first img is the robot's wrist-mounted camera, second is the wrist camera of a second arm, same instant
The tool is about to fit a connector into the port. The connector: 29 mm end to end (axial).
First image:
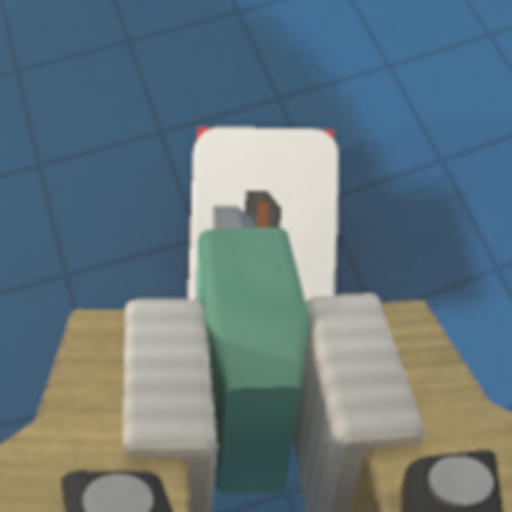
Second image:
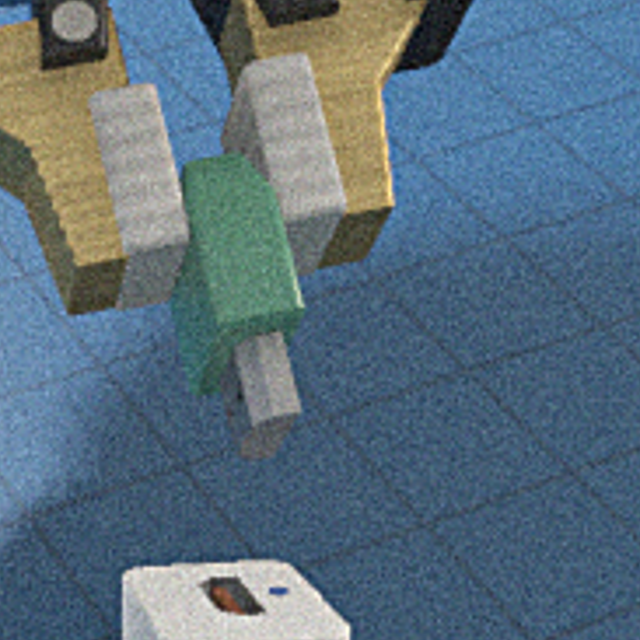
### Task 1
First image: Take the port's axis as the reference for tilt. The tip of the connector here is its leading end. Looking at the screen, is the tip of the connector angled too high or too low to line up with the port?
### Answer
Too high
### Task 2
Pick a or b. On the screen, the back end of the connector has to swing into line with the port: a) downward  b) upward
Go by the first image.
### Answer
b
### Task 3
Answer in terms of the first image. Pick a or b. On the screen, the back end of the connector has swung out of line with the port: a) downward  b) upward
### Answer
a
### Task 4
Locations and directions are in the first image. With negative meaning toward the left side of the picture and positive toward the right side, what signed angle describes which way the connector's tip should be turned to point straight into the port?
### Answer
+6°
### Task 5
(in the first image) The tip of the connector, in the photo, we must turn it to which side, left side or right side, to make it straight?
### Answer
right
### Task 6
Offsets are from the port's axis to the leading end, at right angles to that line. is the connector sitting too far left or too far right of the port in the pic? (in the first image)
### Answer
too far left
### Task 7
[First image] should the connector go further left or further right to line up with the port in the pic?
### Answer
further right
